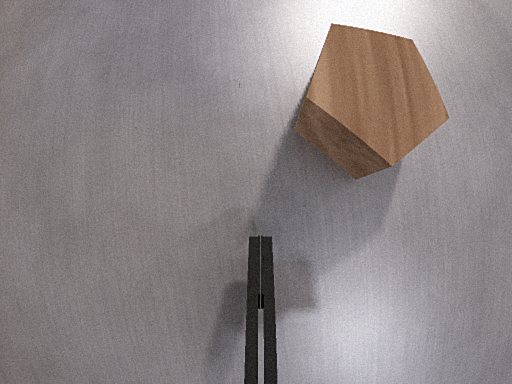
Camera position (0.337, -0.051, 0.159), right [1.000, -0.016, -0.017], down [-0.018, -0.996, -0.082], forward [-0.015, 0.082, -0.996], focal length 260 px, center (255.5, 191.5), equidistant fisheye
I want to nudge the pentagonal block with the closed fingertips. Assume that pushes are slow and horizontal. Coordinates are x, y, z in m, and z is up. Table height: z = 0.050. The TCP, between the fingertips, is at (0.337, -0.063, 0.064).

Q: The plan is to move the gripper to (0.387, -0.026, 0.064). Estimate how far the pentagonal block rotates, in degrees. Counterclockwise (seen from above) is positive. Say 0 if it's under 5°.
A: 24

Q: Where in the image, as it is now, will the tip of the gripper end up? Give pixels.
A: (380, 147)

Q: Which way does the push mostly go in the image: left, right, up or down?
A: right

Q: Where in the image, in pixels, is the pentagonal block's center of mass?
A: (367, 101)

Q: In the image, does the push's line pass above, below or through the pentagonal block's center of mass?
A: Below it
